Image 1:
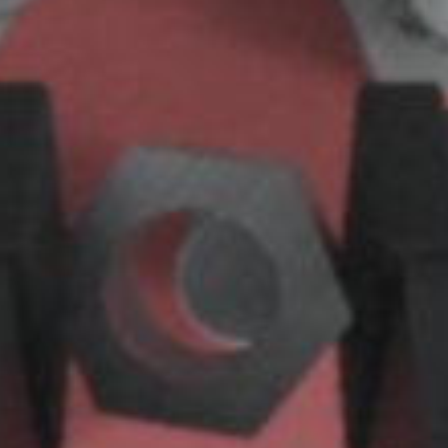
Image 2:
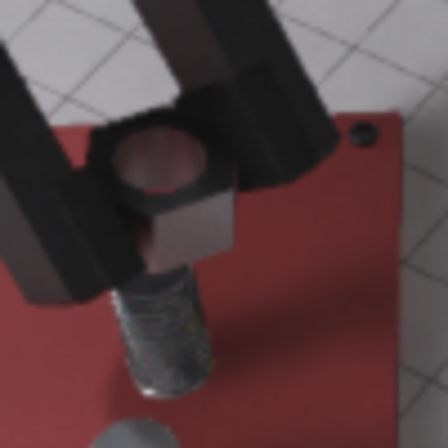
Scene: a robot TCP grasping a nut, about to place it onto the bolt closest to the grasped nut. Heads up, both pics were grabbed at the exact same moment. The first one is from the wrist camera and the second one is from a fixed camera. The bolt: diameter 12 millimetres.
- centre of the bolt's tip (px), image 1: [246, 278]
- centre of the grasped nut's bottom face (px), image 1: [213, 273]
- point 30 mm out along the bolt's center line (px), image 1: [254, 347]
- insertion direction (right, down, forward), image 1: [0.01, 0.13, 0.99]
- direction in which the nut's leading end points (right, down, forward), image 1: [0.16, 0.11, 0.98]
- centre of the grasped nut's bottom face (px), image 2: [162, 218]
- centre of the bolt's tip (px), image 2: [149, 265]
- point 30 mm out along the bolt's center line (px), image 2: [113, 107]
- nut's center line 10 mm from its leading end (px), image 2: [159, 160]
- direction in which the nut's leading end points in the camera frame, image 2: [-0.03, 0.64, 0.77]
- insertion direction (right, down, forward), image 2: [0.07, 0.56, 0.82]
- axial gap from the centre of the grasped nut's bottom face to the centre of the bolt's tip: 9.0 mm
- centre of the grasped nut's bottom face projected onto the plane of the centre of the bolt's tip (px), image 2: [172, 263]
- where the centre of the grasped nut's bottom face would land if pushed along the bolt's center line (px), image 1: [214, 258]

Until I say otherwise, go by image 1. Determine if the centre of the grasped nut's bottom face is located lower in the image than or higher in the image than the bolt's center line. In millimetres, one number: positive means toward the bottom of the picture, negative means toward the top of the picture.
-1.7

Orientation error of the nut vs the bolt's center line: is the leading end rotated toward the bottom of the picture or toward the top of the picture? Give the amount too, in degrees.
1° up

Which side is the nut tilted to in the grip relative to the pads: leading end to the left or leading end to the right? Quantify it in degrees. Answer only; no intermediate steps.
9° right

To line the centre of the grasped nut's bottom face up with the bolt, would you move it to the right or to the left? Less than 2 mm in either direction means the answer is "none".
right

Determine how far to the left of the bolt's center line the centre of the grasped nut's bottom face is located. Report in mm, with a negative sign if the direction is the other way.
2.6

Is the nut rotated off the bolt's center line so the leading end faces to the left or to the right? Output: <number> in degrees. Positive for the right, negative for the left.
8

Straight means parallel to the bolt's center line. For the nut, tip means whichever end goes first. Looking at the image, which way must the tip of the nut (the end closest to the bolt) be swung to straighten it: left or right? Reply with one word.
left

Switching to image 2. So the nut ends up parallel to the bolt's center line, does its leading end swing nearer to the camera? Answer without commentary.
no
